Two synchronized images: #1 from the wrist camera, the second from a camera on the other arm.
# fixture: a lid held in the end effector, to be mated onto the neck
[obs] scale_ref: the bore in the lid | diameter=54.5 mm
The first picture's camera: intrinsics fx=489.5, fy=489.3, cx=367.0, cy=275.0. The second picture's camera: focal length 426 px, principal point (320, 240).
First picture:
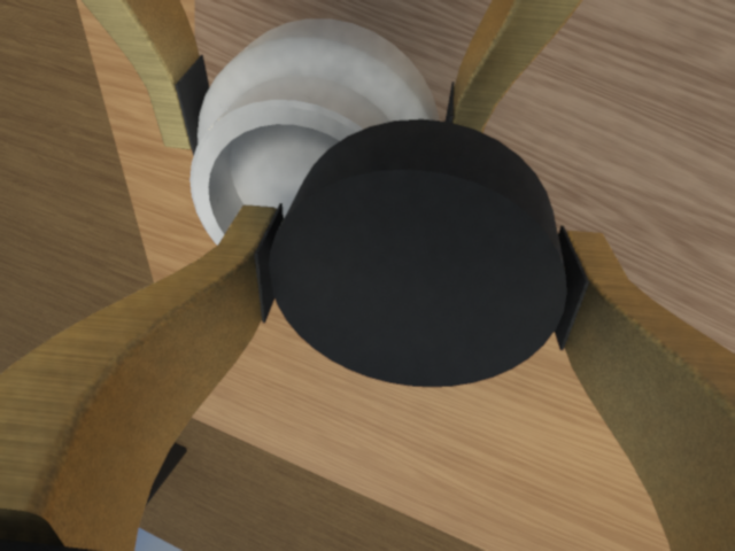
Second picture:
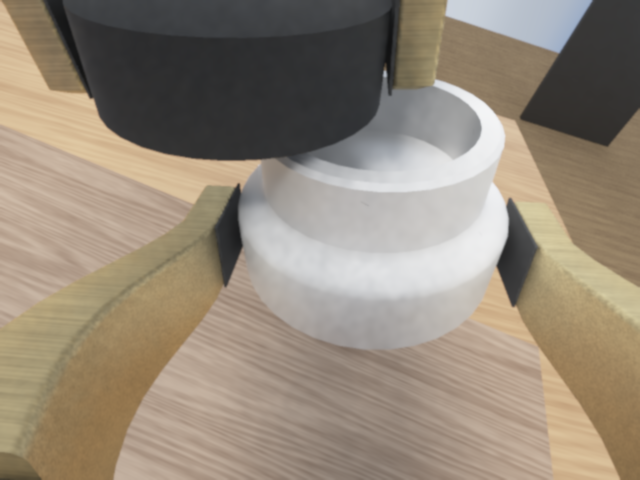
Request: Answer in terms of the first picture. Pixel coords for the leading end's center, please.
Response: (419, 240)

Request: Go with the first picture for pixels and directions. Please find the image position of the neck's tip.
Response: (297, 211)

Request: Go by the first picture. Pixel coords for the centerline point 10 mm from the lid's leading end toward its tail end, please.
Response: (414, 268)

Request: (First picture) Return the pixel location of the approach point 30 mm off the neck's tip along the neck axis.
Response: (259, 295)

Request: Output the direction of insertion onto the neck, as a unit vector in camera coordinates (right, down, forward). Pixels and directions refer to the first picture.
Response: [0.13, -0.64, 0.76]

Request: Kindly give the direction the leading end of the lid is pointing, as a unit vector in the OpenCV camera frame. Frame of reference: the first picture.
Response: [0.17, -0.66, 0.73]

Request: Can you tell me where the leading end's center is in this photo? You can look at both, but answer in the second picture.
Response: (244, 92)

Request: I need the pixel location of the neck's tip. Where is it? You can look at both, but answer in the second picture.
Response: (378, 115)

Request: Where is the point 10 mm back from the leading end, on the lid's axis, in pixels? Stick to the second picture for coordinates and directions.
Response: (240, 44)

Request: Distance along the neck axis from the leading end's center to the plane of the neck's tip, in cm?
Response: 0.34 cm

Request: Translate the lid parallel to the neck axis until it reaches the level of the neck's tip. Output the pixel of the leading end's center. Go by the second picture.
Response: (246, 107)

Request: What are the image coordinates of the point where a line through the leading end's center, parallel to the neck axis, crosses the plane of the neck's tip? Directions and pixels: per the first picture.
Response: (419, 232)

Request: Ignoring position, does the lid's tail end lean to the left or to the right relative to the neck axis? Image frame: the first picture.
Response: Left

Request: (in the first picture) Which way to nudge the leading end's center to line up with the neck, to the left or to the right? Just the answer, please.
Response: Left

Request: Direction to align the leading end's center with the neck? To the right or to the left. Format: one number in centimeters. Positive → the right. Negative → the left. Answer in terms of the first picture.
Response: -2.95

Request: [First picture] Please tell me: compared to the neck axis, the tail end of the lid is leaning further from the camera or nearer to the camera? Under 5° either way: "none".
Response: none

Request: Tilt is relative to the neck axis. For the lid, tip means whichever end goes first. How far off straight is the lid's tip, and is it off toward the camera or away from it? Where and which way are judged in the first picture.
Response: 2.5°, toward the camera

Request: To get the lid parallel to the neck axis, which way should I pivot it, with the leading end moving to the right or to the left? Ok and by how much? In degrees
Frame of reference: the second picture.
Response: 2.3° right

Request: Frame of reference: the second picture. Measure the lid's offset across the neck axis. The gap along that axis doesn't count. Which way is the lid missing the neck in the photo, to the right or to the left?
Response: It's missing it to the left.

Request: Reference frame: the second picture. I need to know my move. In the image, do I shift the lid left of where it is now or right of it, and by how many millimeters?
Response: Right of it, 29.3 mm
